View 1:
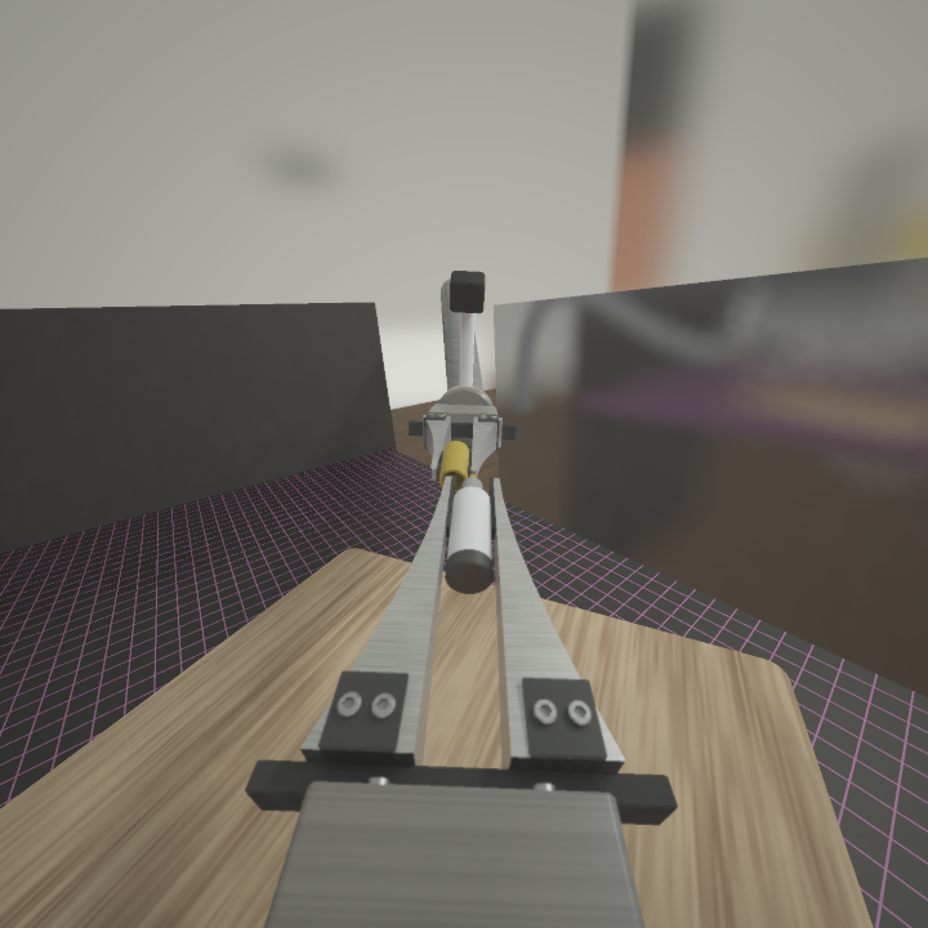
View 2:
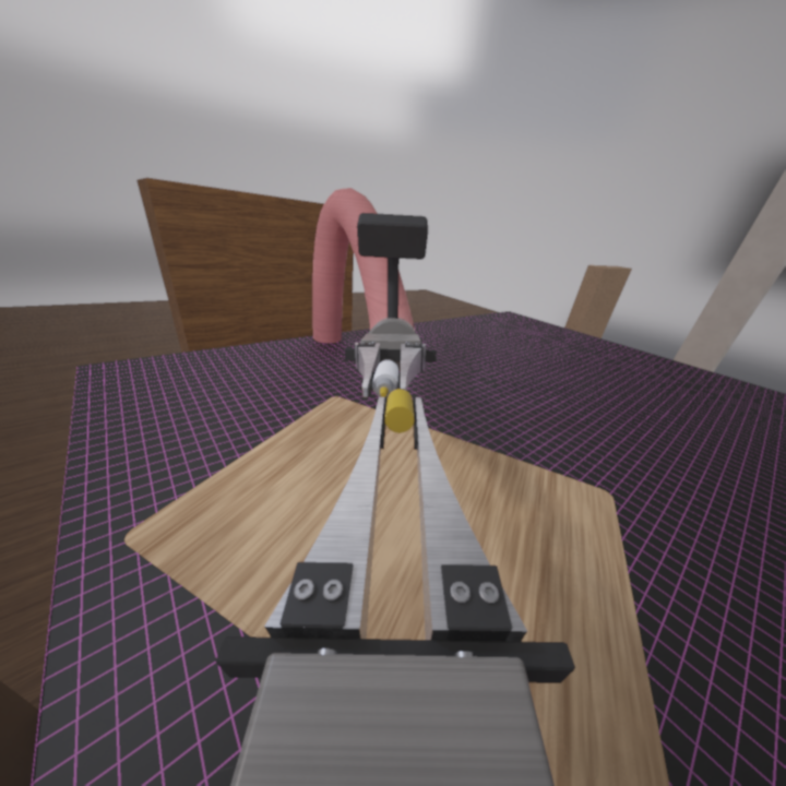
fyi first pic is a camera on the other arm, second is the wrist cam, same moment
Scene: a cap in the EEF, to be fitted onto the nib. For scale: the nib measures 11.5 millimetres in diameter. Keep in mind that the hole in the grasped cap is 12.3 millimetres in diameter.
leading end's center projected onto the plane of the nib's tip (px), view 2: [399, 400]
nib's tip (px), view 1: [472, 476]
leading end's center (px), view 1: [453, 481]
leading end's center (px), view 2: [399, 400]
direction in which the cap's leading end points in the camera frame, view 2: [0.01, -0.33, 0.94]
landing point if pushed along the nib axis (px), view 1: [453, 481]

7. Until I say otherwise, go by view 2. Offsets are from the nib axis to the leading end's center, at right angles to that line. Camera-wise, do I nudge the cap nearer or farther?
nearer
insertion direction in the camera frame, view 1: [-0.02, 0.55, -0.83]
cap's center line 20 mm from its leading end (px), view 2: [399, 412]
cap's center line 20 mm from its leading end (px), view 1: [455, 461]
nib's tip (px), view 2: [383, 394]
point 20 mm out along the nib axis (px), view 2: [381, 406]

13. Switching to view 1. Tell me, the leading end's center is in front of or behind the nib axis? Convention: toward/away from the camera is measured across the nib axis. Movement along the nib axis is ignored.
behind
